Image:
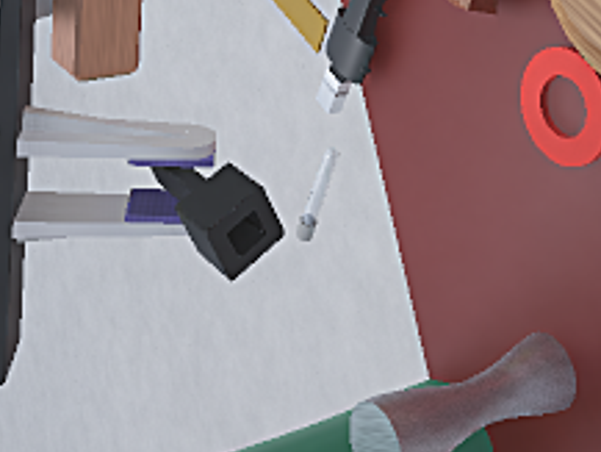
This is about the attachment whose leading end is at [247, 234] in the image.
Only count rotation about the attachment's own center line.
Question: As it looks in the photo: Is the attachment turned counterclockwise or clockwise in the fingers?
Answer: Counterclockwise

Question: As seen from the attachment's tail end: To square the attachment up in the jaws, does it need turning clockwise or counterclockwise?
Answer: Counterclockwise

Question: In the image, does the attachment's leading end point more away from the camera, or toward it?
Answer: Toward

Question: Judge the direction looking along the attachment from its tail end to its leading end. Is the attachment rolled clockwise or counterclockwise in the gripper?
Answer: Clockwise

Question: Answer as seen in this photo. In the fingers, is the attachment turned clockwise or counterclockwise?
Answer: Counterclockwise
